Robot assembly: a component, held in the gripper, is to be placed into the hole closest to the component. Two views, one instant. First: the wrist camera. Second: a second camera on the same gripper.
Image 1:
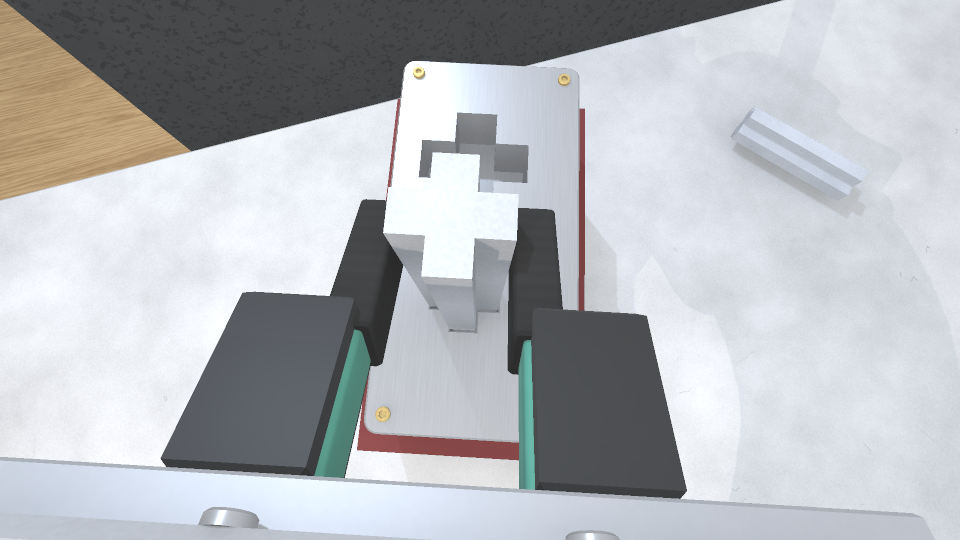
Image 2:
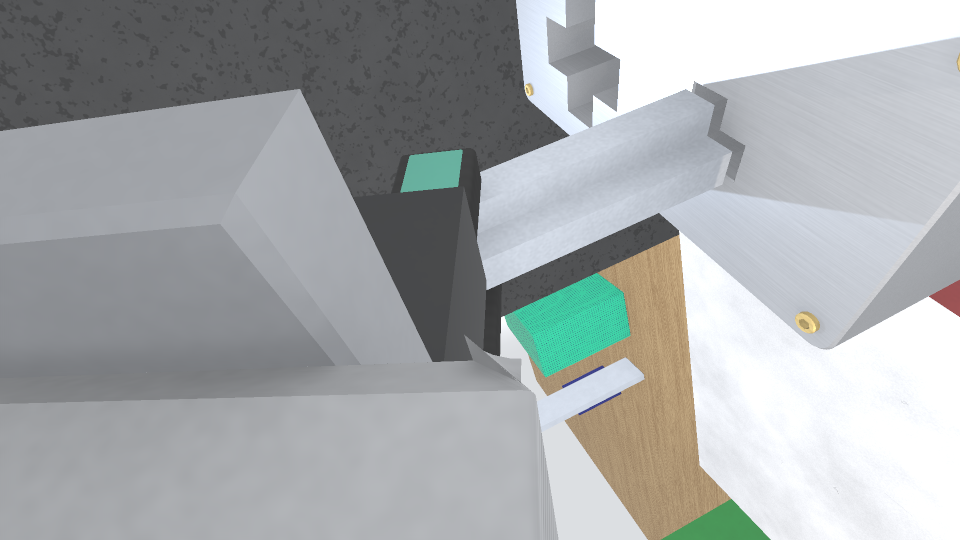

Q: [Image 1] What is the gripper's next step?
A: It's lined up and straight, so push it straight in.
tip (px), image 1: [464, 295]
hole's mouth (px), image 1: [465, 297]
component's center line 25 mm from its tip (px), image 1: [461, 276]
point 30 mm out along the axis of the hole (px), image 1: [460, 273]
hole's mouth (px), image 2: [698, 139]
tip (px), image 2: [689, 143]
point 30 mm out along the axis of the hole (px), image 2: [569, 194]
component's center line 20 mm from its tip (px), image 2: [604, 179]
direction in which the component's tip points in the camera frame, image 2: [0.91, -0.40, 0.15]
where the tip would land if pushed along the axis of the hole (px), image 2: [698, 139]
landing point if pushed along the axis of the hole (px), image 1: [464, 297]
